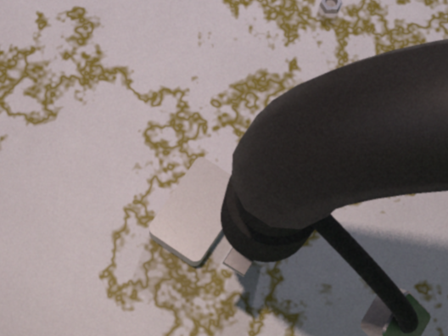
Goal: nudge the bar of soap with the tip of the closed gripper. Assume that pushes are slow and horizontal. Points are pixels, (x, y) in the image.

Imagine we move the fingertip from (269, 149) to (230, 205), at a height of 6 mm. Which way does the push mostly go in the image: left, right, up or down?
down

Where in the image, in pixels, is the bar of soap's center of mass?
(197, 211)

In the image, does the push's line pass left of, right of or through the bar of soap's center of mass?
Right of it

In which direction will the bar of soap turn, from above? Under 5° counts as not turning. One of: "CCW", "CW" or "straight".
CW
